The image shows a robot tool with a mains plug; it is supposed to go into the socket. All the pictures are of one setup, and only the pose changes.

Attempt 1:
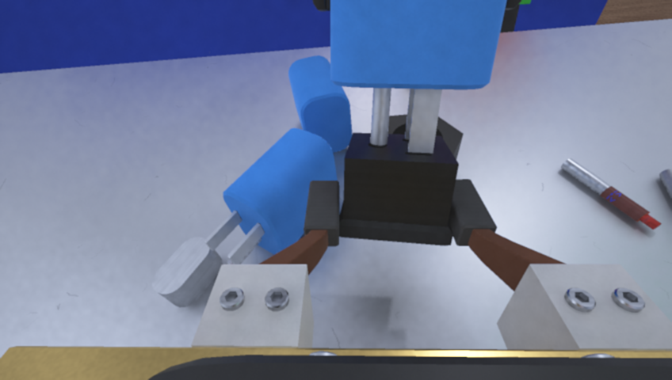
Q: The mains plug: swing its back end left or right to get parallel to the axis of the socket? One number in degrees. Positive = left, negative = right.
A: -0.2

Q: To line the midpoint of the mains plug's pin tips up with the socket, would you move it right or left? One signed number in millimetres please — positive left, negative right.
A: 0
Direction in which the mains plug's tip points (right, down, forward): [0.00, 0.90, 0.43]

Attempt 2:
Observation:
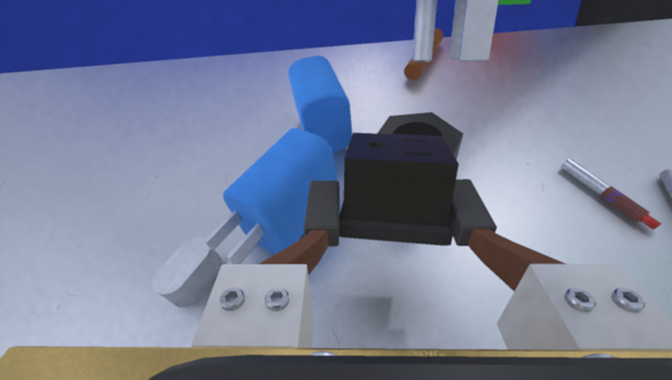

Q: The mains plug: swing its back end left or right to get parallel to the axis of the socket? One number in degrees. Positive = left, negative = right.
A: -2.3

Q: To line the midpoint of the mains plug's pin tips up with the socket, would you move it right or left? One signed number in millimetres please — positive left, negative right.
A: 10
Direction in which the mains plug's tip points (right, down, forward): [0.03, 0.90, 0.42]

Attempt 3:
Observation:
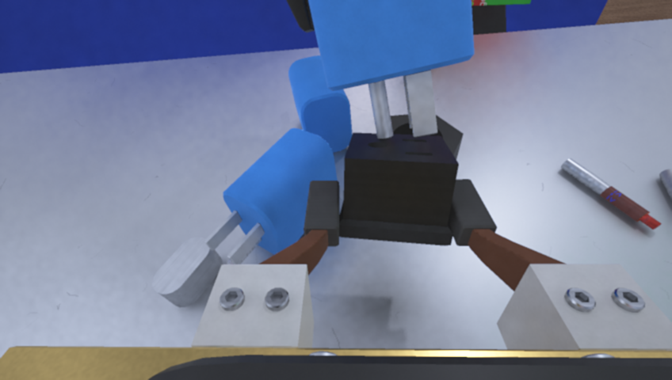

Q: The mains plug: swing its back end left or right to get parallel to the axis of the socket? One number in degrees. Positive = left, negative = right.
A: -13.6

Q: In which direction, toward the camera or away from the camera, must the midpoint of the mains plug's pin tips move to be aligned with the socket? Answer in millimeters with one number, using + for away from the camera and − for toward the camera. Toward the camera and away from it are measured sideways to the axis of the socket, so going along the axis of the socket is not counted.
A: -6

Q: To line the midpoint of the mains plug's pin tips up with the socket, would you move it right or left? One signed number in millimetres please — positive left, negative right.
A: 2
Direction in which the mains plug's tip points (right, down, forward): [0.22, 0.91, 0.34]

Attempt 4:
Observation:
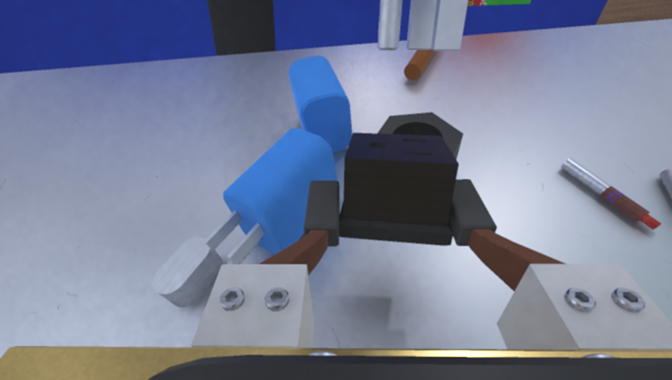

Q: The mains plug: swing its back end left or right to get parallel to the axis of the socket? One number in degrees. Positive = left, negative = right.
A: 0.0

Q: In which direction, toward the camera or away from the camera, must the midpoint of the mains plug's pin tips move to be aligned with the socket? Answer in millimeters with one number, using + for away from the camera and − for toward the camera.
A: 5

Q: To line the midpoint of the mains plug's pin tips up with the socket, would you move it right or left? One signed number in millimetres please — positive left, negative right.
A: 1
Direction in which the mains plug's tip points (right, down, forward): [0.00, 0.90, 0.43]

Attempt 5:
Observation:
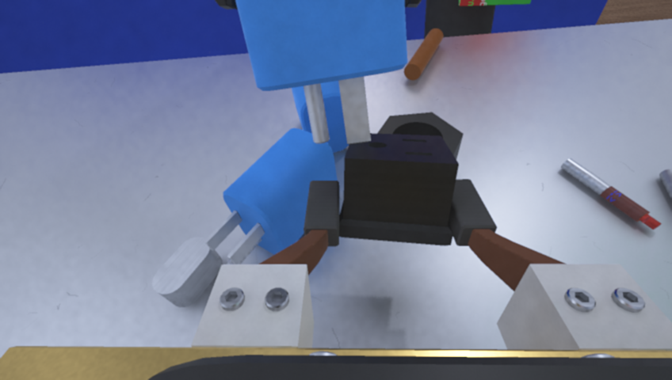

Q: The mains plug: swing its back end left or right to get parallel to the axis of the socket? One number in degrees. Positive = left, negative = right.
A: -9.2

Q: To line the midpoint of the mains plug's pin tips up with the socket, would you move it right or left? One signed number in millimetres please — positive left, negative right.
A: -16
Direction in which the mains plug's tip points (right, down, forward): [0.15, 0.90, 0.40]

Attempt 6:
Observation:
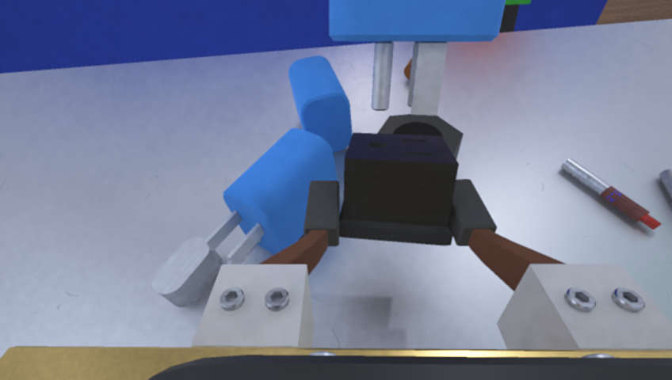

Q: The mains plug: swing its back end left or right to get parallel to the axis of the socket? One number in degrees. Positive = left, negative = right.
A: 0.0

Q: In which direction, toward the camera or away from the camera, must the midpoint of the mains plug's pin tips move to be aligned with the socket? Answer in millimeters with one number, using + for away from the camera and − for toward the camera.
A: 0

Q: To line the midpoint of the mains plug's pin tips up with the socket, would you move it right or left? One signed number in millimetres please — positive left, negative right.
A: 0
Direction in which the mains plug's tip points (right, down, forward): [0.00, 0.90, 0.43]

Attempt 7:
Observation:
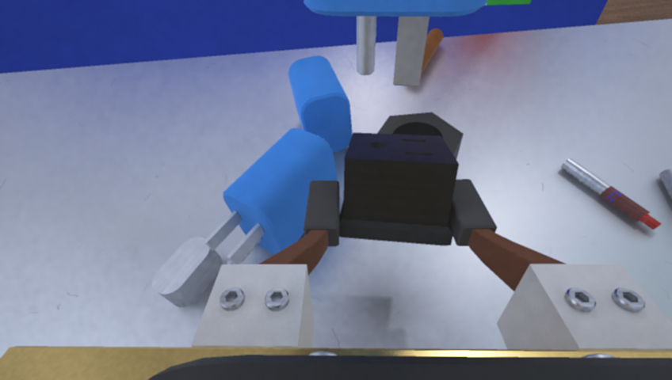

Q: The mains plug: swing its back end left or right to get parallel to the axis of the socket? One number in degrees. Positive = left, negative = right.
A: 0.4

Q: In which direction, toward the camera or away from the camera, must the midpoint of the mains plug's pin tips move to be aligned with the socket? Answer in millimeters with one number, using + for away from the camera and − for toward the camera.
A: -1

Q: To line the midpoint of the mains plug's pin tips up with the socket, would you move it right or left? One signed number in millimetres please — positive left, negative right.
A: -5
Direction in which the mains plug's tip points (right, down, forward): [0.05, 0.71, 0.70]

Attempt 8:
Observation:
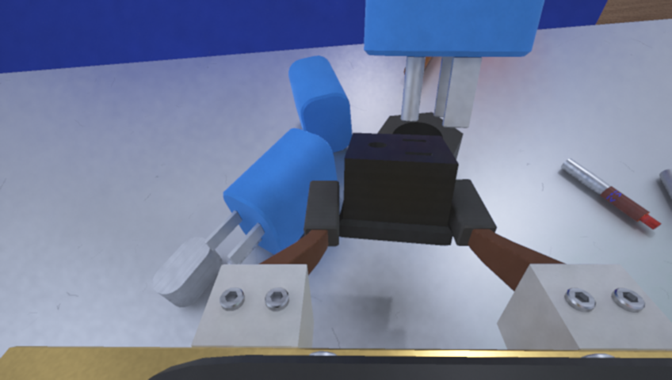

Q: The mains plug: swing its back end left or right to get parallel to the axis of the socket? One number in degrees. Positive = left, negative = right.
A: -0.1

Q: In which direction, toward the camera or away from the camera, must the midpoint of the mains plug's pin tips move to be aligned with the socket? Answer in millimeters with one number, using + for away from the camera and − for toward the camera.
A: -3

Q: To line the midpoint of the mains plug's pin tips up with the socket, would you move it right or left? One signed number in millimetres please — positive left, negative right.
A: 8
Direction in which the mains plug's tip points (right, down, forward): [0.00, 0.90, 0.43]
